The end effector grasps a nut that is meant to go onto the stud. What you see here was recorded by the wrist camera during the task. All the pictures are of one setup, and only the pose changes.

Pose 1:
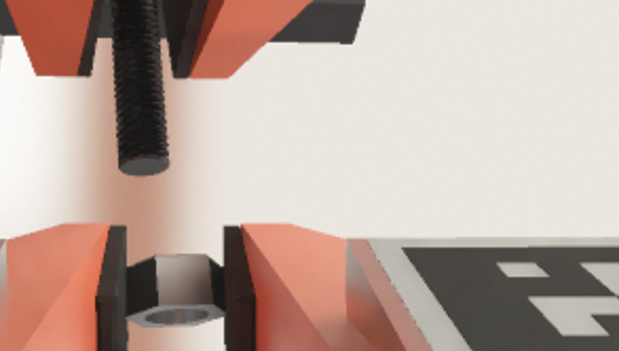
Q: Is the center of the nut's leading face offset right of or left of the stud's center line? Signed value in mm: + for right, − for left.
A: 2
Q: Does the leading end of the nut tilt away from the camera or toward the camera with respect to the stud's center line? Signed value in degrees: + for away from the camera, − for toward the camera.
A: 0
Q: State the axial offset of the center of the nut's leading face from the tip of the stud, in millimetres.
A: 10 mm

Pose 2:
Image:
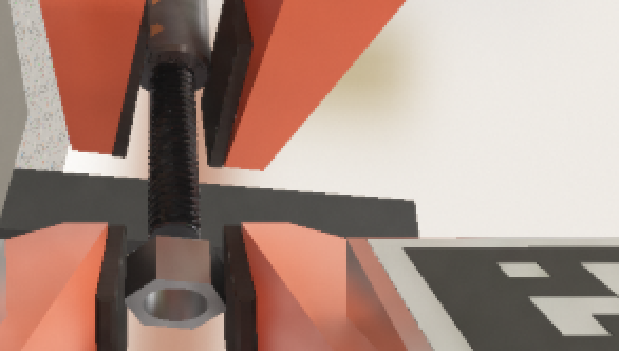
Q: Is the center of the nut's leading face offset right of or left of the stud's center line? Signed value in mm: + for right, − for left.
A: 0
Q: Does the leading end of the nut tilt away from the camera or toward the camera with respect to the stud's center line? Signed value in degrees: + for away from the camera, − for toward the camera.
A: 0
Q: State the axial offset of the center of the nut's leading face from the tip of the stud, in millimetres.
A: 3 mm

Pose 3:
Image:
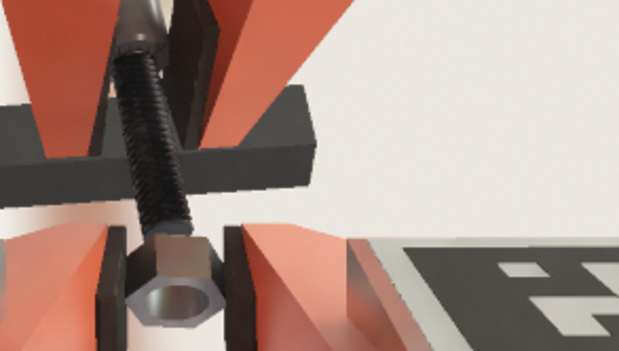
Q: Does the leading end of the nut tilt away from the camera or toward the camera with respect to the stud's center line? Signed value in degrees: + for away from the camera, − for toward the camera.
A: 8
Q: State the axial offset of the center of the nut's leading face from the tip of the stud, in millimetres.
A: 3 mm

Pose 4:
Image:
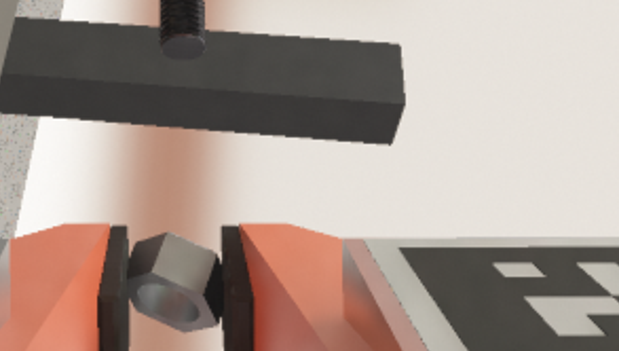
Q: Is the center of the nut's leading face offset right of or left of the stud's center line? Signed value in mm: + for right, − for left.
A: -1
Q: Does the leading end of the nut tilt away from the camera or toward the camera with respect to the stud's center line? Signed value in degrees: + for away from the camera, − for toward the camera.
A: 9
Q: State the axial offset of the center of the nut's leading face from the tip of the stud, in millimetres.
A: 26 mm

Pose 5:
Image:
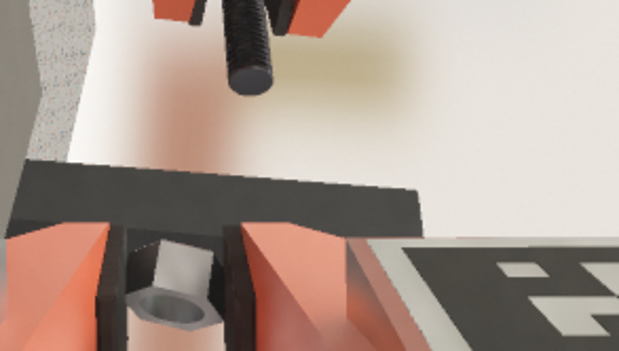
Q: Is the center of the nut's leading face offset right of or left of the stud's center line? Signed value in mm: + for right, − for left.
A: -9
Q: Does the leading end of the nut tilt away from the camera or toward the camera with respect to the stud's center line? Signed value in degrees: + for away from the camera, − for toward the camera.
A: -6
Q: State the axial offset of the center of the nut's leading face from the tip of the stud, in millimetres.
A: 25 mm

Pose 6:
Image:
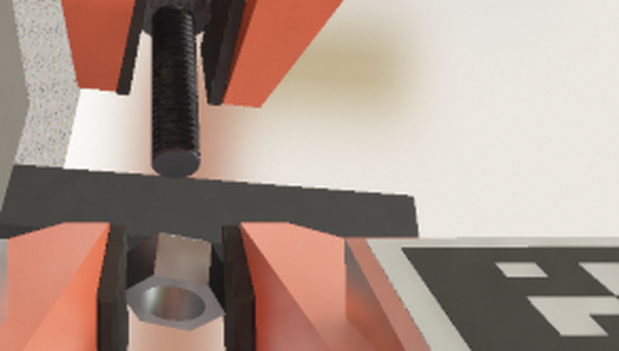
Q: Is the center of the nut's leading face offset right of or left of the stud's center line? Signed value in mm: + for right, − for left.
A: 0
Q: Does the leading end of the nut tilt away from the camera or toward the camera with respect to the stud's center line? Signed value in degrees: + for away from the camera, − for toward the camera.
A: 1
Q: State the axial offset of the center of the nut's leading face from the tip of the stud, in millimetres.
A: 11 mm

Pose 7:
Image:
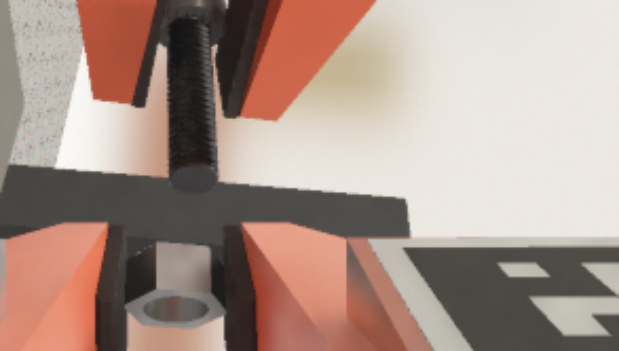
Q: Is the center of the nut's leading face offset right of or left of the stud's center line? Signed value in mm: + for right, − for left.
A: -2
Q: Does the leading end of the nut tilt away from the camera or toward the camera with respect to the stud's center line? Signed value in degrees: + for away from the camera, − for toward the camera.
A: -6
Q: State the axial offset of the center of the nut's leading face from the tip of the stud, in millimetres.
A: 10 mm

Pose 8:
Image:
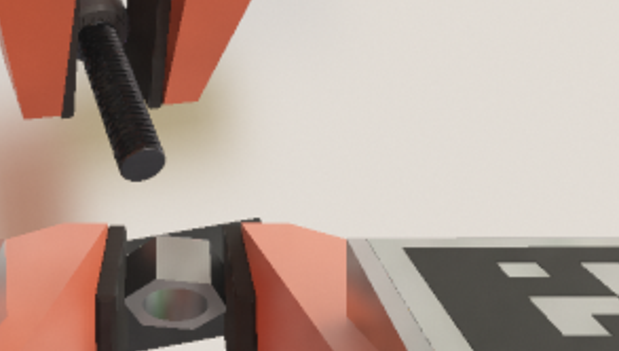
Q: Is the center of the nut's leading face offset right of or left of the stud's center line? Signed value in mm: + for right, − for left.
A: 0
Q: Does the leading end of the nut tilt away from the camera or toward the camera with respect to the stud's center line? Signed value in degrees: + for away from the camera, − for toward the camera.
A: -1
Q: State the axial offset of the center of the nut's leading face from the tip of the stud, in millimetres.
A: 13 mm
